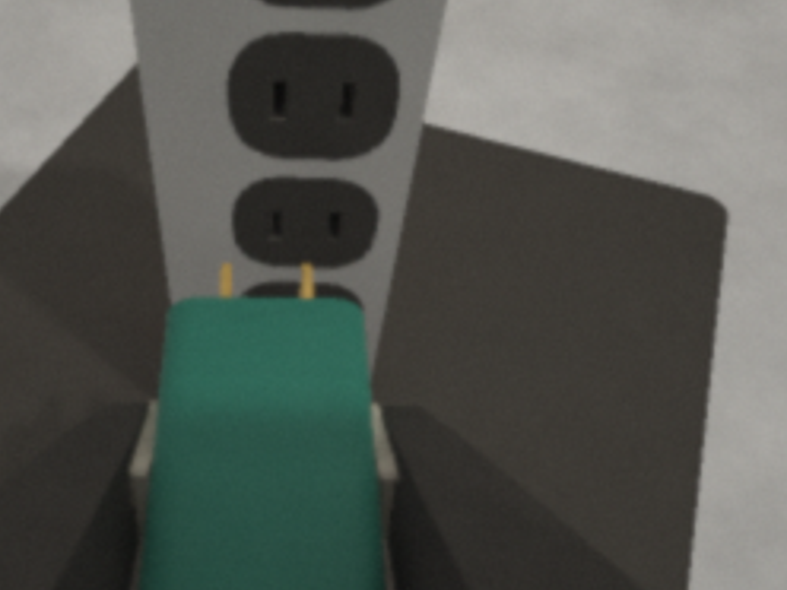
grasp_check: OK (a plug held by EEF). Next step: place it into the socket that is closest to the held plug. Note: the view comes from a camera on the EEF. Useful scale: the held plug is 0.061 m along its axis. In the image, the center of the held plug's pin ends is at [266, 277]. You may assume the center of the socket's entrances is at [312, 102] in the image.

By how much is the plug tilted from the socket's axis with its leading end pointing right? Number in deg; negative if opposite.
-1

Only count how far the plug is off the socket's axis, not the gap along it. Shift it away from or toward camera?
Toward

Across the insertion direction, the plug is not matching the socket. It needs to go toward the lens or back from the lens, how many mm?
Toward the lens, 5.0 mm.

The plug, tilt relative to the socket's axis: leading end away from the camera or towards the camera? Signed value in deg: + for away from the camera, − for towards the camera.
-1

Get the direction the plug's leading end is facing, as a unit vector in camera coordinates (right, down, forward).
[0.00, -0.84, 0.54]

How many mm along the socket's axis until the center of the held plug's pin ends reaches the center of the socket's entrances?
40.6 mm

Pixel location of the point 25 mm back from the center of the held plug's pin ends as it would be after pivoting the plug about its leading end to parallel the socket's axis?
[260, 401]

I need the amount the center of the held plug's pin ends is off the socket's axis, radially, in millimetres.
8.9
